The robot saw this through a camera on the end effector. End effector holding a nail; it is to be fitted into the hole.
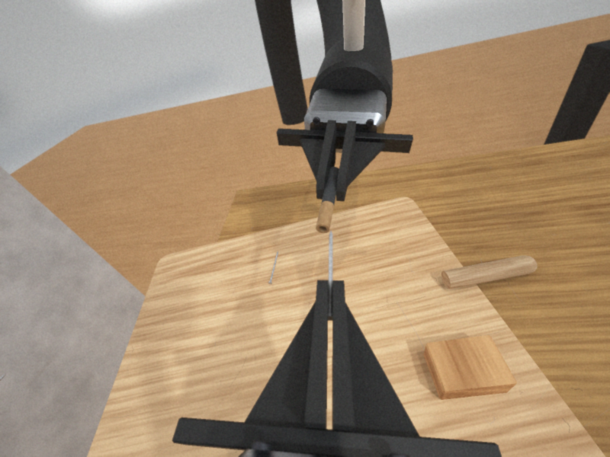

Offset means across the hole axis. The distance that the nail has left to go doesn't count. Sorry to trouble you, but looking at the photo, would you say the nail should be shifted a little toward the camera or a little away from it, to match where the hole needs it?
away

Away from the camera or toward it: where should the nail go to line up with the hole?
Away from it

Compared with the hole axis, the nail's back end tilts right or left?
Right

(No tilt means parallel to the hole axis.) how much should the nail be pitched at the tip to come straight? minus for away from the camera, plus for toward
+5°

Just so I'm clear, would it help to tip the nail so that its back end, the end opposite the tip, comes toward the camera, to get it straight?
No
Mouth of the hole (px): [322, 228]
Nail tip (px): [331, 230]
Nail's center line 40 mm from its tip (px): [330, 310]
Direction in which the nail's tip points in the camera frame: [0.07, -0.74, 0.67]
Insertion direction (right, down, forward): [0.20, -0.77, 0.60]
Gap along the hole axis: 2.3 mm
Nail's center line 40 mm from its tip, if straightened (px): [316, 311]
